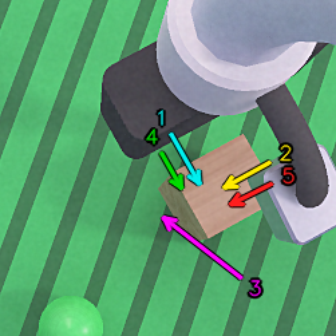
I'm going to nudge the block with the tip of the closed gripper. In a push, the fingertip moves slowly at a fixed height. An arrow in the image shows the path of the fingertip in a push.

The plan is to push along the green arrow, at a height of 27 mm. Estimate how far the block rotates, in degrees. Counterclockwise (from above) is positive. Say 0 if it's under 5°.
9
